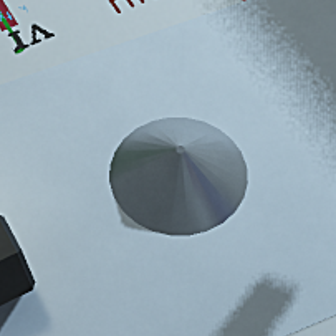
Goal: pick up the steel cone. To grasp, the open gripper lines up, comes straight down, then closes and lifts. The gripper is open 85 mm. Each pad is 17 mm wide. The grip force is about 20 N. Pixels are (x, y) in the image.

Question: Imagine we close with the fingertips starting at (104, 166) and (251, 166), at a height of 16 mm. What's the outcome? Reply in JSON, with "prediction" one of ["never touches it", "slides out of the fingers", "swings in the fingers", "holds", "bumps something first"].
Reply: {"prediction": "slides out of the fingers"}
